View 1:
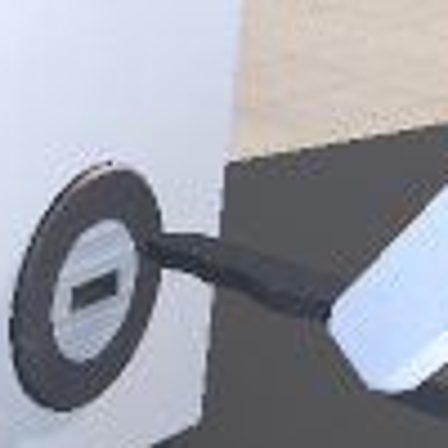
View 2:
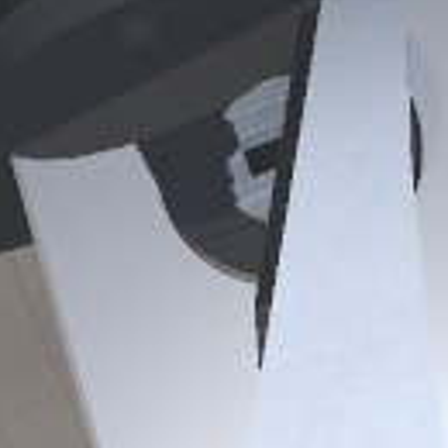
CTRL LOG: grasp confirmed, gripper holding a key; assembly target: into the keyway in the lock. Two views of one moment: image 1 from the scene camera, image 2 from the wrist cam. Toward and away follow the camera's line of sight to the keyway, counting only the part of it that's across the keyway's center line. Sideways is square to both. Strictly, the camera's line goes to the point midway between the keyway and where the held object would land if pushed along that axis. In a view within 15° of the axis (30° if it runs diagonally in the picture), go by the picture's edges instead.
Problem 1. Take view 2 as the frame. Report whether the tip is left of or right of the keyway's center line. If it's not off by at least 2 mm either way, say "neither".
Left

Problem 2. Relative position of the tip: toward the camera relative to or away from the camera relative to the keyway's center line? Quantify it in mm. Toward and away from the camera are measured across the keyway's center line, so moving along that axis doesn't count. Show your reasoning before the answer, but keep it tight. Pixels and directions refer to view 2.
View 2: tip at [219, 206], keyway at [288, 148]
View 1: tip at [151, 245], keyway at [94, 290]
Let g be the gap along the axis, d the offset away from view 2's camera, and s the offset to the right in view 2
s ≈ -7.1 mm
In view 2 it looks -2.8 mm out along the axis: 0.3 g + 0.95 d + 0.07 s = -2.8
In view 1 it looks 3.8 mm out along the axis: 0.85 g + 0.22 d - 0.48 s = 3.8
Solving: g = 1.2 mm, d = -2.8 mm
=> 2.8 mm toward

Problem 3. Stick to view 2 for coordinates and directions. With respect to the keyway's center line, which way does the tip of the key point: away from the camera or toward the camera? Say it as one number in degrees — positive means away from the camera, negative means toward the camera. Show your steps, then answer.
If it were straight, the key would be seen about 16° from end-on
It's seen about 18° from end-on
Its back end leans 18 - 16 = 2° away from the camera, so its tip points toward the camera
=> -2

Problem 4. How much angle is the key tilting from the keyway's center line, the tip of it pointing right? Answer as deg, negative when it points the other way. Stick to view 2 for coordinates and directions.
0

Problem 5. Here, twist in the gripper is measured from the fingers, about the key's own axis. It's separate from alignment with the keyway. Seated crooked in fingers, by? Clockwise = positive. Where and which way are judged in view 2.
-24°

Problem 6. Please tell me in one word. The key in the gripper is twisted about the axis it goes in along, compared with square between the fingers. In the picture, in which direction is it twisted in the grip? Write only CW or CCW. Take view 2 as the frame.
CCW

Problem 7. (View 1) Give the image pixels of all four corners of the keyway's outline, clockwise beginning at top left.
[71, 287], [119, 267], [117, 293], [69, 314]

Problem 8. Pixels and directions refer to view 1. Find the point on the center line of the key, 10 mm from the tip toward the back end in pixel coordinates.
[241, 274]

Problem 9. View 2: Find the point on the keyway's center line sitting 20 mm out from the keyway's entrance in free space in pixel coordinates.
[266, 73]

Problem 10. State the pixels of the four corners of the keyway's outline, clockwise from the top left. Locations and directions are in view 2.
[242, 151], [325, 119], [335, 146], [251, 178]

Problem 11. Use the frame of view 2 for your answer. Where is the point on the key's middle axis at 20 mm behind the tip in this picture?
[185, 131]

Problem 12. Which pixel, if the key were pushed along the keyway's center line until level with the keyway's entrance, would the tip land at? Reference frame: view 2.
[221, 209]

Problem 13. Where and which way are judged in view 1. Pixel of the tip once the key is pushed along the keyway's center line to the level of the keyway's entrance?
[141, 242]
